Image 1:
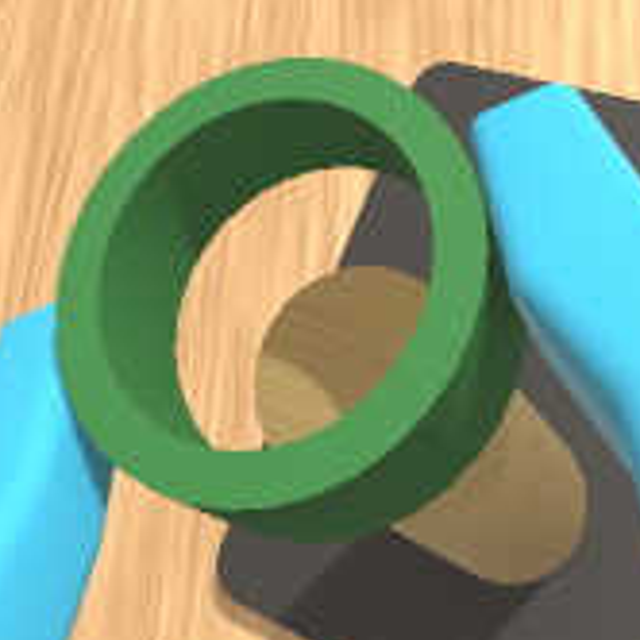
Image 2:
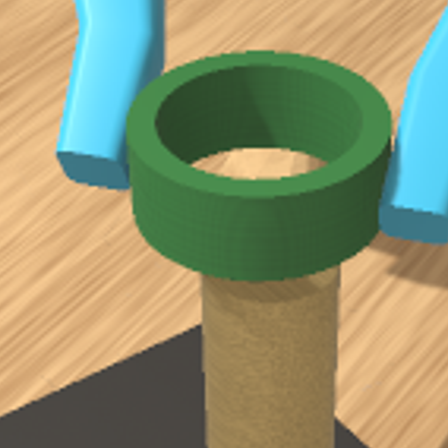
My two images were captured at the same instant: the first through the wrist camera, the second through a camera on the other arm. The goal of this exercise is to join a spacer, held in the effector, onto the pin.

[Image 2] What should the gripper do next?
It's lined up and straight, so slide it straight on.

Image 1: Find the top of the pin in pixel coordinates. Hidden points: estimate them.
(355, 372)

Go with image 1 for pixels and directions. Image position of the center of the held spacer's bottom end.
(322, 317)

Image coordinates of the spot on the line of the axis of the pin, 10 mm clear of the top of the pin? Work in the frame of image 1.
(316, 340)

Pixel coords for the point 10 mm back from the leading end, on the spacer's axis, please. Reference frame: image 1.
(277, 278)

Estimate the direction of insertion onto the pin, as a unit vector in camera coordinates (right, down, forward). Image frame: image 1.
[0.38, 0.51, 0.77]

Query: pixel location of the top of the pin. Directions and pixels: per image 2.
(270, 257)

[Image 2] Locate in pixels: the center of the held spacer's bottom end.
(259, 203)

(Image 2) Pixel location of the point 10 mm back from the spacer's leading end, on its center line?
(259, 143)

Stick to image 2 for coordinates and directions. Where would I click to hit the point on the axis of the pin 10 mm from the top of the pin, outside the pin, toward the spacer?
(270, 201)

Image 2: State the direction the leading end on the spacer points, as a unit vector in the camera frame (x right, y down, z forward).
[0.01, 0.73, 0.68]

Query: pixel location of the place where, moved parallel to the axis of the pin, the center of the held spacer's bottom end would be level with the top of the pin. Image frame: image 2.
(260, 262)

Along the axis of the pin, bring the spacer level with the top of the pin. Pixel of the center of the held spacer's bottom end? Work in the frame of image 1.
(362, 353)
